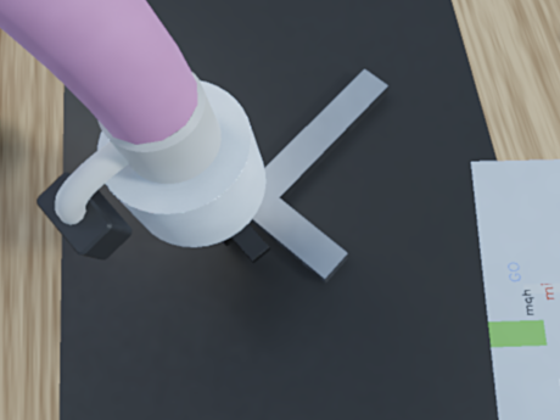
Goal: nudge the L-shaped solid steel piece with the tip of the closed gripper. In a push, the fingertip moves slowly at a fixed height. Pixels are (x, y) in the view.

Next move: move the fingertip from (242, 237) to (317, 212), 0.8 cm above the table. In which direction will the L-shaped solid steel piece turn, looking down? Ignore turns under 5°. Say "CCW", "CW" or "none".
CCW

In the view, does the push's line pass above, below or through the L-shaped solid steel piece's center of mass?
Below it

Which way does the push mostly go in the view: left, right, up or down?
right
